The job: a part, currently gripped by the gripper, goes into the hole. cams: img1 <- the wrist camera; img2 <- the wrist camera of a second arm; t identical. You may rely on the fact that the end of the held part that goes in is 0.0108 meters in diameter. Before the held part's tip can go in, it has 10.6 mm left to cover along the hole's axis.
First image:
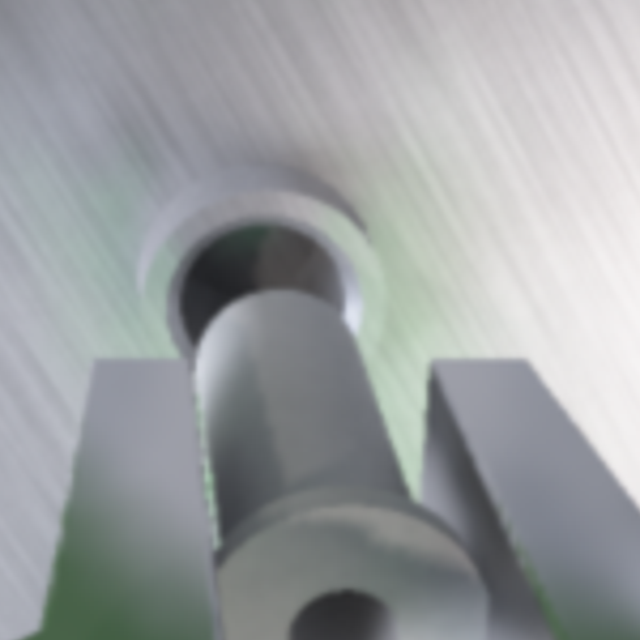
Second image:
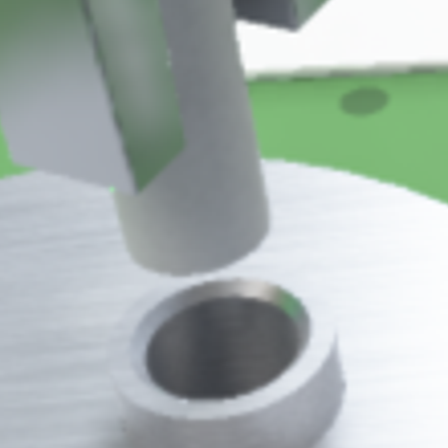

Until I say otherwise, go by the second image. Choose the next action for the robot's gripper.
It's lined up and straight, so slide it straight in.
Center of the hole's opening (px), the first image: (263, 307)
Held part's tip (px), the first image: (278, 365)
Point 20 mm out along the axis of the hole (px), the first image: (292, 432)
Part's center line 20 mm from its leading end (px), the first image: (314, 516)
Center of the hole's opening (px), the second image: (219, 337)
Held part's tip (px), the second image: (197, 228)
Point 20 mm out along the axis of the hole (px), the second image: (172, 119)
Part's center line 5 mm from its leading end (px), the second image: (185, 172)
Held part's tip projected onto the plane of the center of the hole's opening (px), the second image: (221, 338)
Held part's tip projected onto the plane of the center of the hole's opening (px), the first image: (264, 305)
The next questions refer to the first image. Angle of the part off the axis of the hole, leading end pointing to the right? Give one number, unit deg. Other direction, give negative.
0
